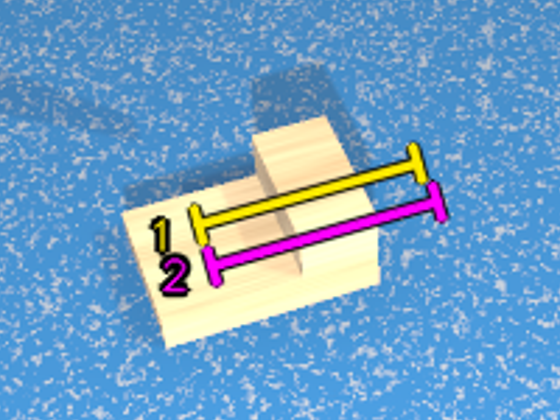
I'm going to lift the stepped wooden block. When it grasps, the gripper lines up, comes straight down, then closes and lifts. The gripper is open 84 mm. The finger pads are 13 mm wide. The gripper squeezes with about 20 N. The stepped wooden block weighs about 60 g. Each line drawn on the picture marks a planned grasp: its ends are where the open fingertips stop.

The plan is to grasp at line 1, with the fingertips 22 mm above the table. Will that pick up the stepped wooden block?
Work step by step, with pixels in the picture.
Open fingertips: (198, 224) and (417, 163)
Way in: clear.
The fingers overlap it by 14 mm from their tips.
Width at the pads: 27 mm
Once gripped, the pads press on it head-on.
Weight: about 60 g
Center of mass: (270, 231), 19 mm horizontally from the middle of where it's gripped
The pads can hold that.
Answer: Yes
